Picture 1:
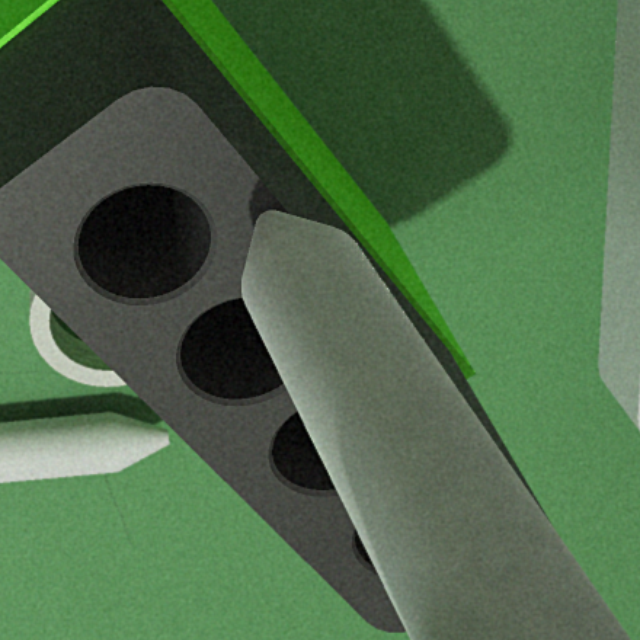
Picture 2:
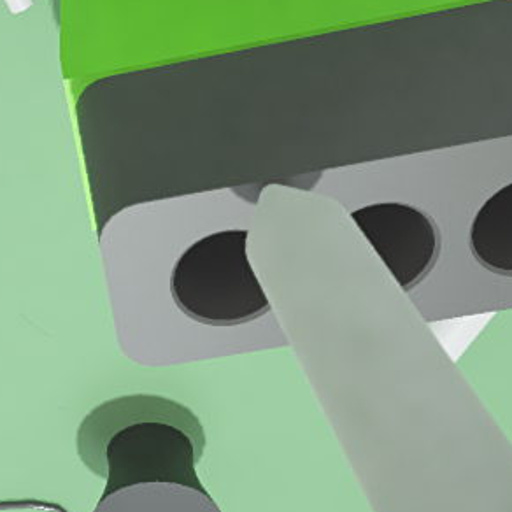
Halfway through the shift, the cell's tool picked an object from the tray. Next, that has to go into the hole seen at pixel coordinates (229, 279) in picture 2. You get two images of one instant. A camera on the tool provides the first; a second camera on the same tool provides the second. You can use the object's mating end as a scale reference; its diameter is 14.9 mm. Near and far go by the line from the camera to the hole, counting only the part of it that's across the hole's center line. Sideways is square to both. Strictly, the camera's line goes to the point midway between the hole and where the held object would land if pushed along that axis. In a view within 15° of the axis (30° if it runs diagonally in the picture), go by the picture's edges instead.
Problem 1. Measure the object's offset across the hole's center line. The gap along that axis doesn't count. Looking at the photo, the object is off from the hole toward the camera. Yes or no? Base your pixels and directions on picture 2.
Yes
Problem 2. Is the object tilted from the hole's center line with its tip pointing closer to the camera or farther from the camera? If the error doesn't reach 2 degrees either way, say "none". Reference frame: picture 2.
Farther
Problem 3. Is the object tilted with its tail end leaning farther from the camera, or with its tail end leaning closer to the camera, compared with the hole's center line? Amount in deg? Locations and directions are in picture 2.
Closer, 2.6 degrees
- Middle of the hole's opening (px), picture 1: [145, 246]
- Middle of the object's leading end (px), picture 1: [270, 222]
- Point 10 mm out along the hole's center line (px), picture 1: [155, 287]
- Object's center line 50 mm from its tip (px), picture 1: [425, 486]
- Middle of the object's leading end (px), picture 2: [272, 195]
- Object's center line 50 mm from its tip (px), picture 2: [402, 413]
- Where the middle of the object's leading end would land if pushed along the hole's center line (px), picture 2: [272, 194]
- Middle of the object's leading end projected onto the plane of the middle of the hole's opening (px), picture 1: [269, 221]
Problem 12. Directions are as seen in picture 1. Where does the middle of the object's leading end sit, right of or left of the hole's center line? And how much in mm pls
Right, 16.1 mm
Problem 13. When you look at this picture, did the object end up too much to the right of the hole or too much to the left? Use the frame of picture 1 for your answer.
right
